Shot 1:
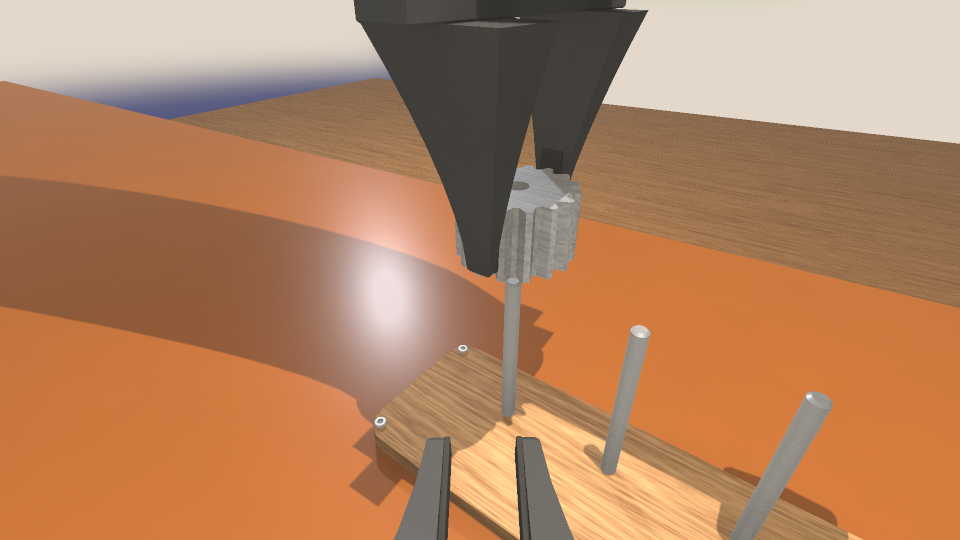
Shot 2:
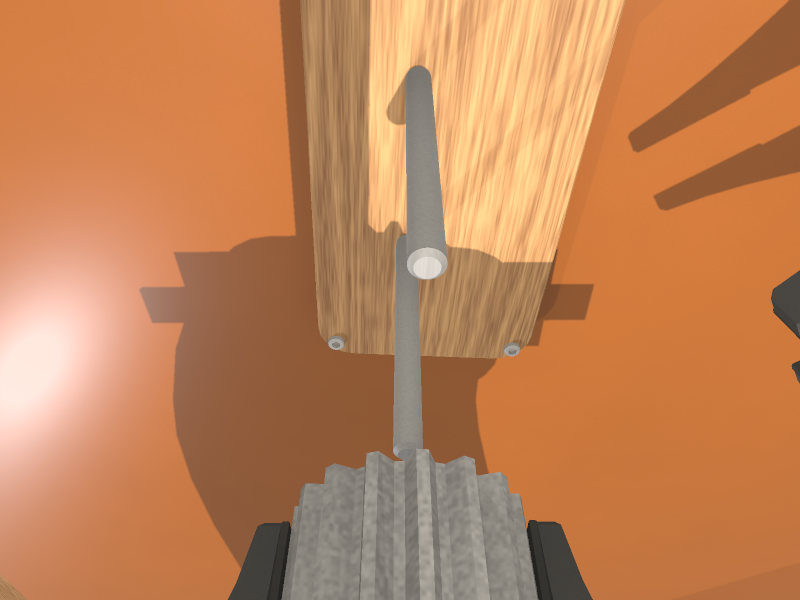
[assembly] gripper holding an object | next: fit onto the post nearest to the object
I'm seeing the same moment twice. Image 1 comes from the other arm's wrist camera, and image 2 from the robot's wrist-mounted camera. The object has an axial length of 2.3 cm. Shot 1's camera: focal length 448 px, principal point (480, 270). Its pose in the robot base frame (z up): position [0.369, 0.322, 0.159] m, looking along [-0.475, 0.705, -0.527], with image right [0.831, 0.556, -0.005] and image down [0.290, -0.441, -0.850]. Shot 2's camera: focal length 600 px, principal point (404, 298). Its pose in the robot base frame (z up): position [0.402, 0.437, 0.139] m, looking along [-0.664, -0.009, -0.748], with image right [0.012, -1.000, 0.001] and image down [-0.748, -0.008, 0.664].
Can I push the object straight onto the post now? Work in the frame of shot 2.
Yes. It's lined up and straight, so slide it straight on.
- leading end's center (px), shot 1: (514, 250)
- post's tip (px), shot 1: (513, 280)
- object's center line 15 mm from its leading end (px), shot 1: (516, 209)
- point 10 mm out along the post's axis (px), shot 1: (514, 255)
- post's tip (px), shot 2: (408, 454)
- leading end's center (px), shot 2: (408, 514)
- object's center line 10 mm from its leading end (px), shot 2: (409, 573)
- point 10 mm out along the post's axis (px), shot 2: (408, 504)
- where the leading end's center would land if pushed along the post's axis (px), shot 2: (408, 454)
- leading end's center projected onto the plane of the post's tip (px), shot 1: (513, 280)
